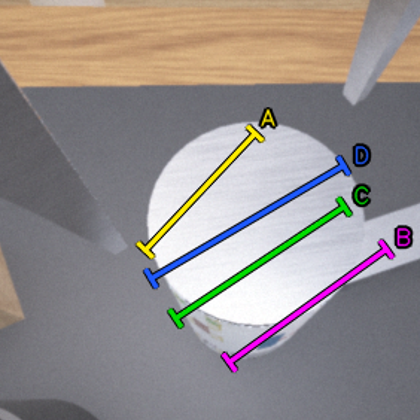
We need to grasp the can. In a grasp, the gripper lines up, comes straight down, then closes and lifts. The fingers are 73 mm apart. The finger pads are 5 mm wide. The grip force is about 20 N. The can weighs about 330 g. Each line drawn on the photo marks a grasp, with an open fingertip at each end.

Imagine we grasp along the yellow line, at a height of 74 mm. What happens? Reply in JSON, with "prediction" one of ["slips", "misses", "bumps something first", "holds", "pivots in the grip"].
{"prediction": "slips"}
